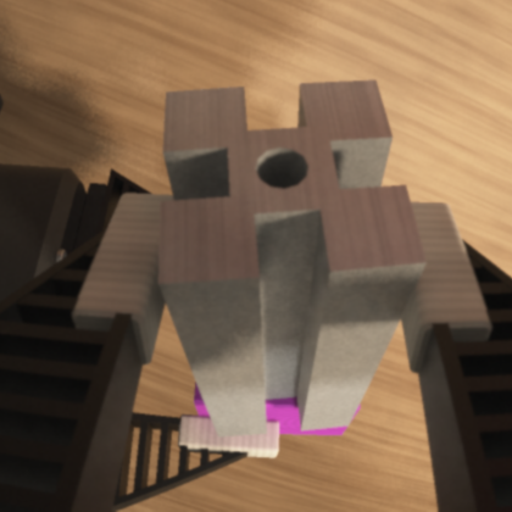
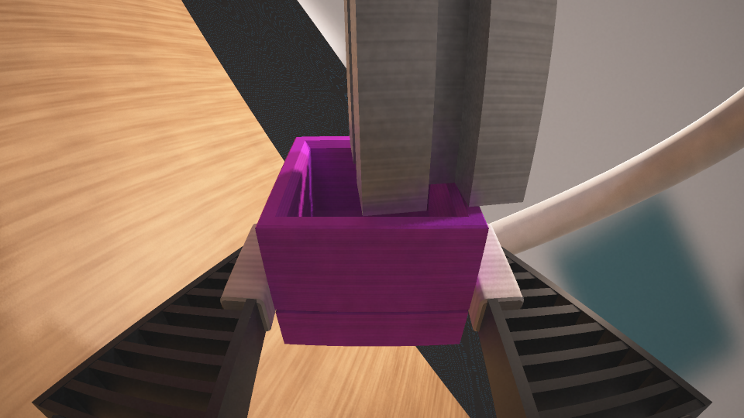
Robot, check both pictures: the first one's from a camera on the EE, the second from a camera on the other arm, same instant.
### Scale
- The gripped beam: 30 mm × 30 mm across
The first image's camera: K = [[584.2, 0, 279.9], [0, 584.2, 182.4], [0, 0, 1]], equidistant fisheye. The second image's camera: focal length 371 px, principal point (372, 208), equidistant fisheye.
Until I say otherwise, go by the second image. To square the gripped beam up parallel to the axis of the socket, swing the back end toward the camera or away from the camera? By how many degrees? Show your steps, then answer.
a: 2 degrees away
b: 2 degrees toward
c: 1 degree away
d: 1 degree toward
Tip at (427, 167)
30 mm back along its center line: (434, 21)
If it were straight, that would be at (436, 20)
The difference has a component of 0.6 px toward the camera
At about 0.59 px/mm, that's 0.6 / 0.59 = 1.0 mm
Its back end leans asin(1.0 / 30) = 2° that way, so its tip points away from the camera
Final answer: a
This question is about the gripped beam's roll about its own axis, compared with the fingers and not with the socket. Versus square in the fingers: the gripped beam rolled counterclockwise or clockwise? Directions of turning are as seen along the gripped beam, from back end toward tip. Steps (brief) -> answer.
Across its tip, its midline runs from (355, 172) to (493, 163)
Square in the fingers, that would run from (354, 168) to (495, 167)
So it's rolled about 7° counterclockwise
Final answer: Counterclockwise
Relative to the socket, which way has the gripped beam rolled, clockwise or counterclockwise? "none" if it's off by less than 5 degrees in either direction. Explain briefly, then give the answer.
Across its tip, its midline runs from (355, 172) to (493, 163)
Matched to the socket, that would run from (354, 168) to (495, 167)
So it's rolled about 7° counterclockwise
Final answer: Counterclockwise
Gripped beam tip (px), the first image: (278, 372)
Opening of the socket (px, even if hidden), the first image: (279, 329)
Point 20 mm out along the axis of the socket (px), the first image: (283, 295)
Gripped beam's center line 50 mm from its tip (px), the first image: (280, 274)
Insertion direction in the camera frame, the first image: [-0.04, 0.59, 0.81]
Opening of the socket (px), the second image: (371, 170)
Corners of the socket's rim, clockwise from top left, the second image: (309, 142), (434, 142), (458, 211), (285, 211)
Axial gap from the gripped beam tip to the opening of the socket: 0.9 mm
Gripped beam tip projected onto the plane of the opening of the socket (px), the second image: (426, 171)
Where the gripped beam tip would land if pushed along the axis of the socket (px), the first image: (277, 373)
